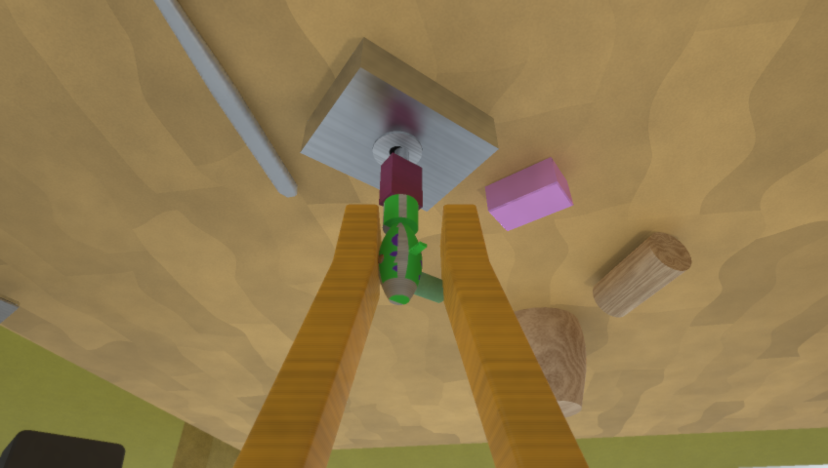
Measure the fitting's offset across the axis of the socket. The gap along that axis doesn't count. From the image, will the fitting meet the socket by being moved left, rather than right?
Yes
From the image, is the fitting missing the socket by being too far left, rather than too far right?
No
